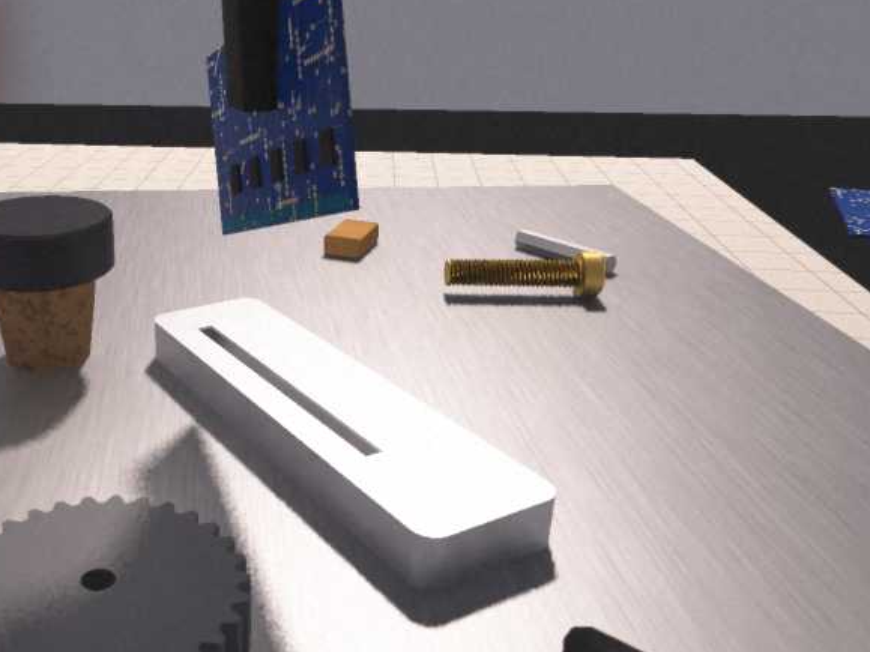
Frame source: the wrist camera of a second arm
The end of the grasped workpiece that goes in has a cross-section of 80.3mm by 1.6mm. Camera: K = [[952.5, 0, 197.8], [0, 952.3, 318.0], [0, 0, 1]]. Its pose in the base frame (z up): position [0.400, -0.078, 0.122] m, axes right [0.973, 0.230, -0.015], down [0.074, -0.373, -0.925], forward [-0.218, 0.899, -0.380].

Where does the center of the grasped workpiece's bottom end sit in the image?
x=279, y=224
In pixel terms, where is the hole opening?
x=277, y=381
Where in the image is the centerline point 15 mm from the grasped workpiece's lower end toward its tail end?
x=274, y=162
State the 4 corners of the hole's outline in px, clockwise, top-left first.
x=199, y=328, x=210, y=326, x=380, y=451, x=366, y=455
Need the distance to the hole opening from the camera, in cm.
24.9 cm
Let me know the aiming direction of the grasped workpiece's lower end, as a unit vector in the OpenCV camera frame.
[0.09, 0.99, 0.05]
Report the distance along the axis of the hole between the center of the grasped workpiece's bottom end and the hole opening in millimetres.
42.3 mm
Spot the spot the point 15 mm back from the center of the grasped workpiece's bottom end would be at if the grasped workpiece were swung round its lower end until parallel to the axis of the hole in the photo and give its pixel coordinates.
x=281, y=163
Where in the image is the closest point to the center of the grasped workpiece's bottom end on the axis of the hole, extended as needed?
x=280, y=224
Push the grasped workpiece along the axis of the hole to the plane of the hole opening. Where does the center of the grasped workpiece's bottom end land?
x=277, y=381
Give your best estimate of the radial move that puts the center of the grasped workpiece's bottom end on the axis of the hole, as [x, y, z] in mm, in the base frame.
[0.2, -0.2, 0.0]
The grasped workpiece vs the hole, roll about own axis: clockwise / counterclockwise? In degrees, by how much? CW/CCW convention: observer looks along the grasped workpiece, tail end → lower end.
8 deg clockwise
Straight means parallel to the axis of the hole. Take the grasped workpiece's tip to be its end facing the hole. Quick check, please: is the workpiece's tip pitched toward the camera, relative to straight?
Yes
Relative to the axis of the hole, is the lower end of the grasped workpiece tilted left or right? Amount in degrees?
6 deg right
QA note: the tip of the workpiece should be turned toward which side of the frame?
Left
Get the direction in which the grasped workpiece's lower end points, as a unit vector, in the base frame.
[0.15, -0.30, -0.94]
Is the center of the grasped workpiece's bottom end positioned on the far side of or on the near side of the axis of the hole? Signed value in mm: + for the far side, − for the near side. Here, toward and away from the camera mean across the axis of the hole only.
0.2
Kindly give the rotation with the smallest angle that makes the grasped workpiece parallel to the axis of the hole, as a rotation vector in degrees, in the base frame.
[18, 9, 0]
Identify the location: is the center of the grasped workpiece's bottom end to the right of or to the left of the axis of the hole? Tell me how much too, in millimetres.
0.1 mm left
